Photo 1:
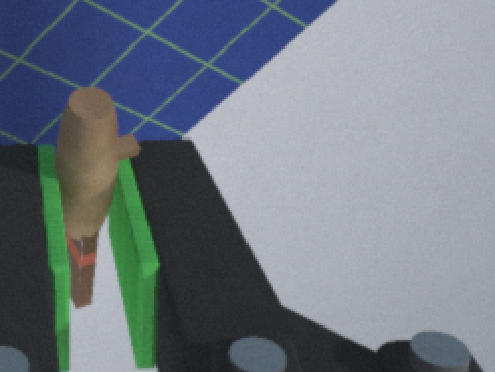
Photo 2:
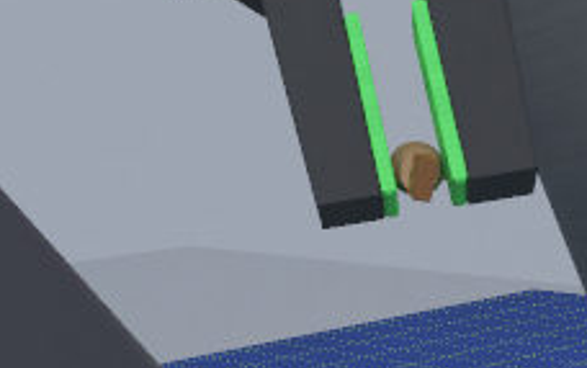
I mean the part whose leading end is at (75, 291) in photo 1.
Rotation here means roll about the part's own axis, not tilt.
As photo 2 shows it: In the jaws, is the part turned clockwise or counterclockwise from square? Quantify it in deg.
19.4° clockwise
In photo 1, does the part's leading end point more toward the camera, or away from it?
Away
